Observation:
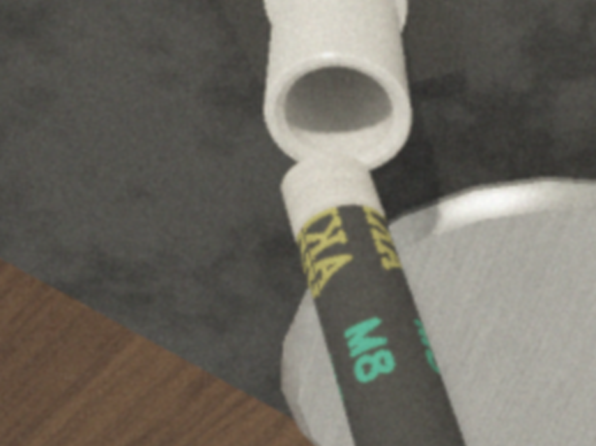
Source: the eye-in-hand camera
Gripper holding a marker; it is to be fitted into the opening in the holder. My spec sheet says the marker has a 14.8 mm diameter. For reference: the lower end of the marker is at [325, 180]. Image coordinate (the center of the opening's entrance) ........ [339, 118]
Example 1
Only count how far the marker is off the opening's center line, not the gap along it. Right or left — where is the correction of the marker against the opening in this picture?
Right
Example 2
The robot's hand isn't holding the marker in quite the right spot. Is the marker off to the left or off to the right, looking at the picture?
It's off to the left.
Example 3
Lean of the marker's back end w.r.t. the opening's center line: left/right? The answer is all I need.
Right
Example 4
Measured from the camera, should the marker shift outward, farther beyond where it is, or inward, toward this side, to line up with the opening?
Inward
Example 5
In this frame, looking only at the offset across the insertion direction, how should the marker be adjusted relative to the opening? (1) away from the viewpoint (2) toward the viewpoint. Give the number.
2
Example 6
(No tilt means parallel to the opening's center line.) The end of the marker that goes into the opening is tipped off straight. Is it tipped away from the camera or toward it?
toward
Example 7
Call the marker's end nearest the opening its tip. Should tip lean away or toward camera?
away
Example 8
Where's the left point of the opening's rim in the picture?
[283, 115]
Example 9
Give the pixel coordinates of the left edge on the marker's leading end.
[287, 185]
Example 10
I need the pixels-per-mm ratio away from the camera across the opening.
5.1
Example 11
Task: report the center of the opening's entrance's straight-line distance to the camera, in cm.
14.6 cm
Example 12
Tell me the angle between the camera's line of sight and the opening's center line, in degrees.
32
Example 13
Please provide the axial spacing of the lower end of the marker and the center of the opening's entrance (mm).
2.5
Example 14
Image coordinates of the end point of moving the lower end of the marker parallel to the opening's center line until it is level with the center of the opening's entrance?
[325, 171]
